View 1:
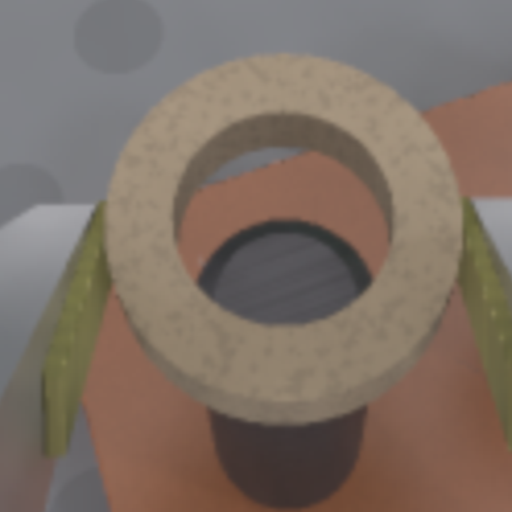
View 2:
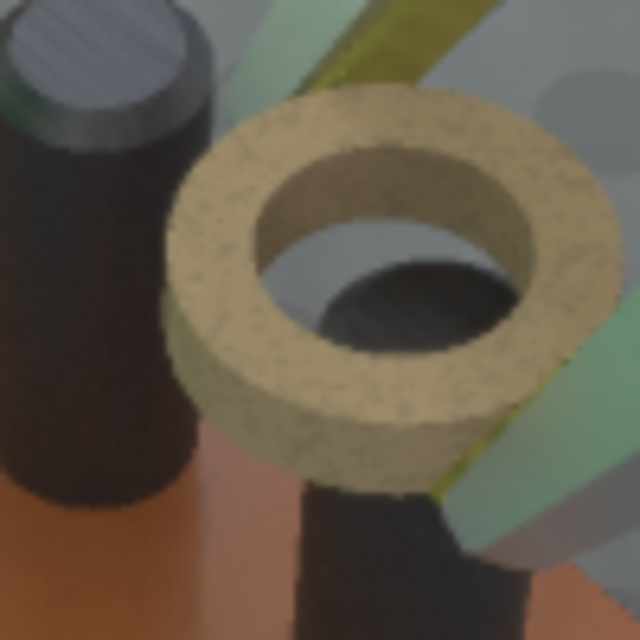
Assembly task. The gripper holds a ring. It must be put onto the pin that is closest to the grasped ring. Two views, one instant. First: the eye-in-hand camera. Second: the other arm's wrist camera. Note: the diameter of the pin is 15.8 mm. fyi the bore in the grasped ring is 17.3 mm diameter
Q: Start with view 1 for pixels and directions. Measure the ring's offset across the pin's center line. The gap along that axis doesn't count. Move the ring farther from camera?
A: No
